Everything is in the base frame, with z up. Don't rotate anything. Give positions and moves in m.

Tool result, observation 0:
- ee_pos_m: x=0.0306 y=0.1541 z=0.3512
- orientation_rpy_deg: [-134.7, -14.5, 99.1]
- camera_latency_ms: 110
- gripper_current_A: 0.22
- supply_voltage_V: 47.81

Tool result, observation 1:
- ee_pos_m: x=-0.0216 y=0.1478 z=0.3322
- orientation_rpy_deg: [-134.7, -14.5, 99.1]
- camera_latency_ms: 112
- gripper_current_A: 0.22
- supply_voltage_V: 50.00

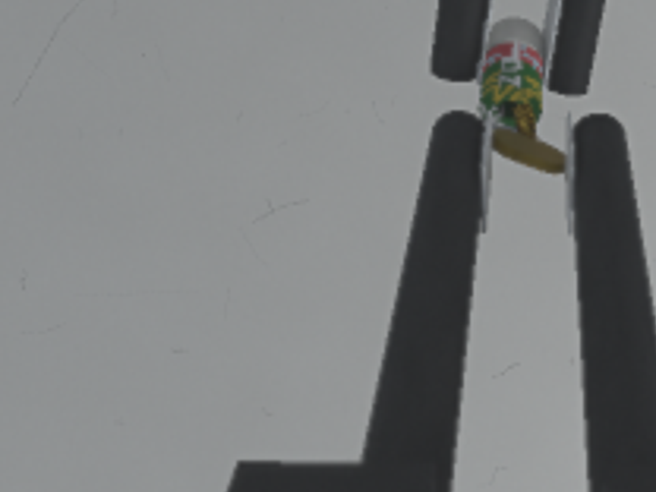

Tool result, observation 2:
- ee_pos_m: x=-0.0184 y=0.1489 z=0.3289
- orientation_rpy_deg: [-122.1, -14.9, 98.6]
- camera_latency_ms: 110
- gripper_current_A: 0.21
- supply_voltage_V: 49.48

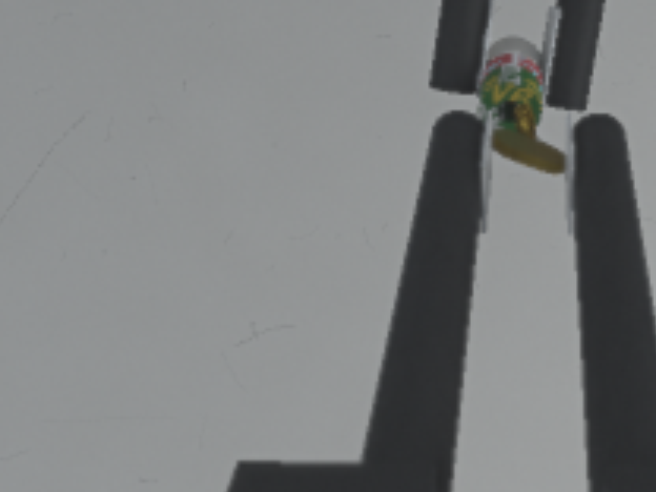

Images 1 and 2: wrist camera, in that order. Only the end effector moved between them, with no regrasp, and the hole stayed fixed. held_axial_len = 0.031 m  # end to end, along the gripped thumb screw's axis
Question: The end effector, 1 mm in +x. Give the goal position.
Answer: x=-0.0174 y=0.1489 z=0.3289
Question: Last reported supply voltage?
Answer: 49.48 V
